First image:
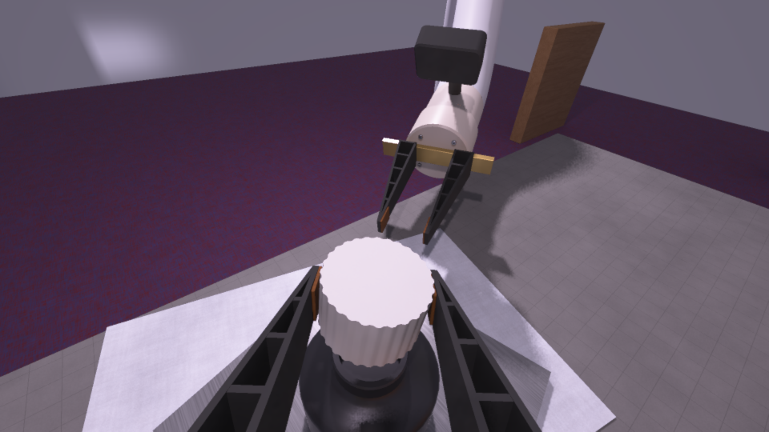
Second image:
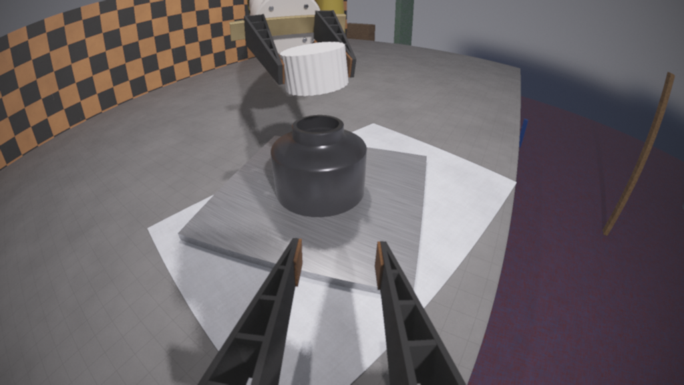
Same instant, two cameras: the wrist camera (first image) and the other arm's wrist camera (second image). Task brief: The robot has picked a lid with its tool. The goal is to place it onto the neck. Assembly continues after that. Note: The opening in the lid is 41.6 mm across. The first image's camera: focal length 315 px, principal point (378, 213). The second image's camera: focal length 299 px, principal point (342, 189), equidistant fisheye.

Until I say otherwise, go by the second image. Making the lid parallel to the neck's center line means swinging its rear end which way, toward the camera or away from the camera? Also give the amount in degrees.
away, 1°
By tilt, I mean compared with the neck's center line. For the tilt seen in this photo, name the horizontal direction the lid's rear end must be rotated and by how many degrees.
Right, 6°
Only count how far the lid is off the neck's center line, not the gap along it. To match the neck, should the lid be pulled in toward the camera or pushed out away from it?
Pulled in
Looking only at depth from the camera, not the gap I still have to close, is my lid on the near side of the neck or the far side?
It's on the far side.
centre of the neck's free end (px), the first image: (370, 348)
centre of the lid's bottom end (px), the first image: (369, 316)
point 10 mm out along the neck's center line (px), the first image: (370, 337)
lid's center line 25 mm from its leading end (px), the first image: (377, 280)
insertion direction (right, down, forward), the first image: [-0.03, 0.79, 0.61]
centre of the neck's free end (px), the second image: (317, 123)
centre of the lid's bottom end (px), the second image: (317, 85)
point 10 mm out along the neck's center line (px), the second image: (317, 111)
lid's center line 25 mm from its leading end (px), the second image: (312, 52)
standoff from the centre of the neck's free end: 30 mm
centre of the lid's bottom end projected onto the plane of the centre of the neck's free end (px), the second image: (318, 122)
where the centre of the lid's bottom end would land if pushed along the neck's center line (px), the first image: (368, 351)
